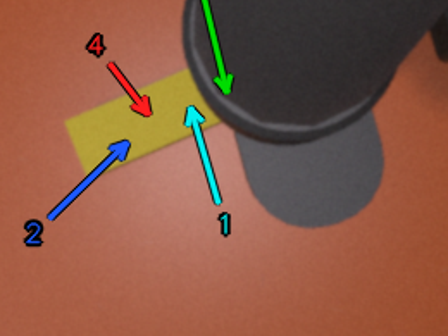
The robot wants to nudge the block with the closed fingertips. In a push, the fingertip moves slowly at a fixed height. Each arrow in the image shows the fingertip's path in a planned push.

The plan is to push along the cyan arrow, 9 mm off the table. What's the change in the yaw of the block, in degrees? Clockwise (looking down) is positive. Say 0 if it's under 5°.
-25
